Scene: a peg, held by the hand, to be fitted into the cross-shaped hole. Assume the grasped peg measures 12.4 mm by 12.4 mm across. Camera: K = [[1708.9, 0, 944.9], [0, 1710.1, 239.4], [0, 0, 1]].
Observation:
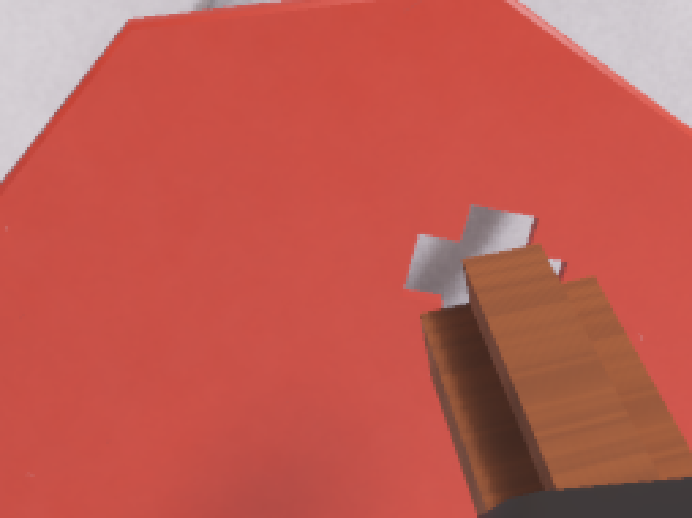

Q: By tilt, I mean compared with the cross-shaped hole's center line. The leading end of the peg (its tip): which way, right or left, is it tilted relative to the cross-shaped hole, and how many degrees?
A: Left, 3°
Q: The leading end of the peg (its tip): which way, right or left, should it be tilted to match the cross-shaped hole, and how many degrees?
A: Right, 3°
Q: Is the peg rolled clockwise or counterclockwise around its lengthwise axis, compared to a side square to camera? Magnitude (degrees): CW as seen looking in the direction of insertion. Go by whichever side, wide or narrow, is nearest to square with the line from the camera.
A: Clockwise, 12°
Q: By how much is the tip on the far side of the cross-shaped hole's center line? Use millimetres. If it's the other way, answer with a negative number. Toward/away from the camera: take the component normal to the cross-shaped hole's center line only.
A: -6.8
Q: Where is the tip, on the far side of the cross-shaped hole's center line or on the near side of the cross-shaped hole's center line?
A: Near side
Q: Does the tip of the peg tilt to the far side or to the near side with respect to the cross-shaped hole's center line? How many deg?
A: Near side, 3°
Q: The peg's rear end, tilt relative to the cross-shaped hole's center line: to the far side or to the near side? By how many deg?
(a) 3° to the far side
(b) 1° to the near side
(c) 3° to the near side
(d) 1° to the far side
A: a
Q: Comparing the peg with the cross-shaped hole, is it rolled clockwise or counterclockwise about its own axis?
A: Counterclockwise
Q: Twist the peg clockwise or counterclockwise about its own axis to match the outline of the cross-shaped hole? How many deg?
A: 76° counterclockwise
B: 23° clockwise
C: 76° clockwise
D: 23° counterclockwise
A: B
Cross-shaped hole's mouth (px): (485, 279)
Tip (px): (513, 327)
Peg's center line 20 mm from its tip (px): (577, 472)
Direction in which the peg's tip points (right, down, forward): [-0.40, -0.41, 0.82]
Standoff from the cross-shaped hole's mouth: 24.4 mm
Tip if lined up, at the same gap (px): (526, 410)
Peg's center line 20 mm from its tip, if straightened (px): (558, 463)
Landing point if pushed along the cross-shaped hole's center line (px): (473, 205)
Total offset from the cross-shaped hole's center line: 6.9 mm
